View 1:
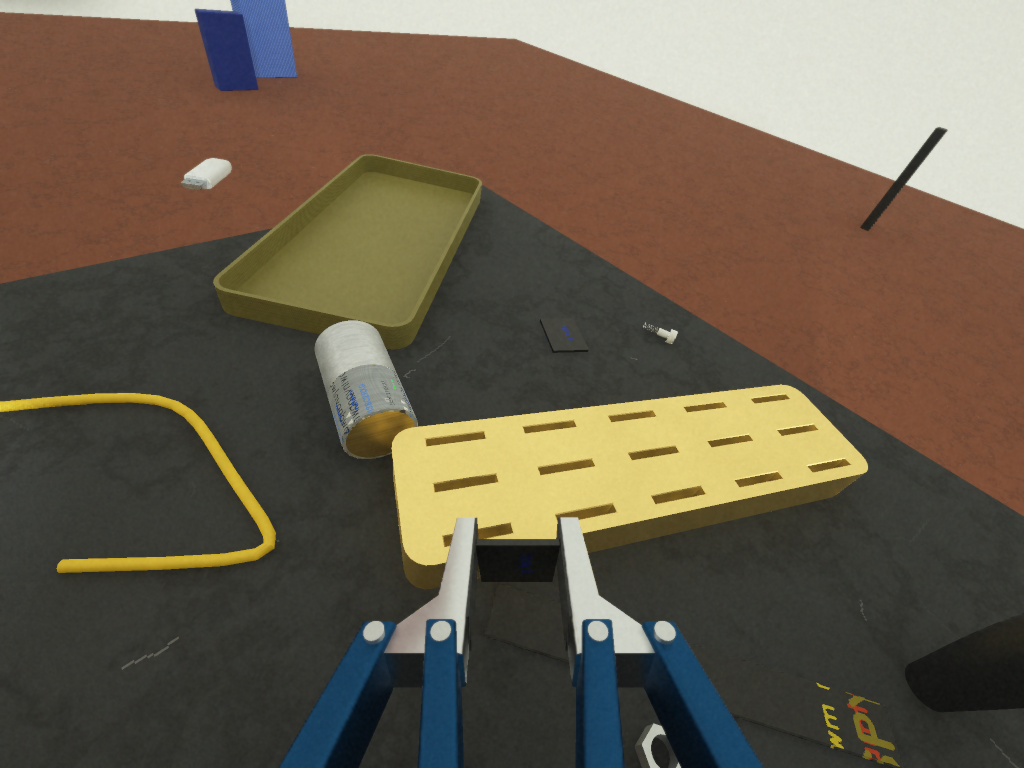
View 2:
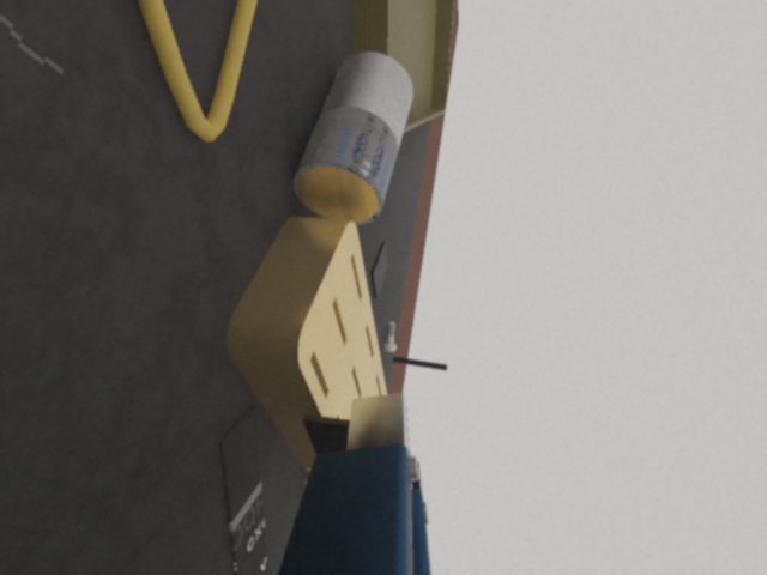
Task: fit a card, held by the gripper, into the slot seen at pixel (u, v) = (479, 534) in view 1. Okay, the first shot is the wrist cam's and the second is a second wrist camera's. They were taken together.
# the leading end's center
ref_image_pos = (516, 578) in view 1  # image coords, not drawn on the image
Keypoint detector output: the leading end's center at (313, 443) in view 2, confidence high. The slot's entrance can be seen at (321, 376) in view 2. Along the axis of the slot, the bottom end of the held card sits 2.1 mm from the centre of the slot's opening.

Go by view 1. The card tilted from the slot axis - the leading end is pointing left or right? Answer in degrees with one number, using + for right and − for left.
8

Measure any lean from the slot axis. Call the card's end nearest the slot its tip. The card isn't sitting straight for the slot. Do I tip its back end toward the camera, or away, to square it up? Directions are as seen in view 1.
Away

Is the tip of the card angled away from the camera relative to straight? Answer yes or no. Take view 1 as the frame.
yes

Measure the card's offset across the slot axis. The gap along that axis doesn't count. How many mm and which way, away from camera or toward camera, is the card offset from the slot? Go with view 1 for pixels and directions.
11 mm toward the camera.

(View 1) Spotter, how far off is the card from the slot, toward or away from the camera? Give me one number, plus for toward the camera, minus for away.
+11 mm

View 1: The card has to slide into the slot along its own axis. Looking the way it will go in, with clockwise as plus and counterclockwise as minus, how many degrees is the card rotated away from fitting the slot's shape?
+16°

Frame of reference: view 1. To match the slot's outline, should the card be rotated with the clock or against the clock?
against
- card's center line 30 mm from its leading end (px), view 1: (517, 544)
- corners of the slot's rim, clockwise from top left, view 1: (443, 536), (510, 523), (513, 532), (445, 546)
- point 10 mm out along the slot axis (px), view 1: (482, 521)
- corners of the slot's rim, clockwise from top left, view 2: (314, 350), (329, 389), (326, 399), (310, 359)
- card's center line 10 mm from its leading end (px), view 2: (342, 447)
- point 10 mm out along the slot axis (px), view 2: (349, 381)
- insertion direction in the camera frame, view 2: [-0.97, -0.12, 0.22]
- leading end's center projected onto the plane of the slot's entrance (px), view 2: (307, 441)
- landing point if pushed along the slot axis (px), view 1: (515, 581)

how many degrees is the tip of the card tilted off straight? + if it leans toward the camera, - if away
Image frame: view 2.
-9°

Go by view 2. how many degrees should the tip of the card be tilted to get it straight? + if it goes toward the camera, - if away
+9°
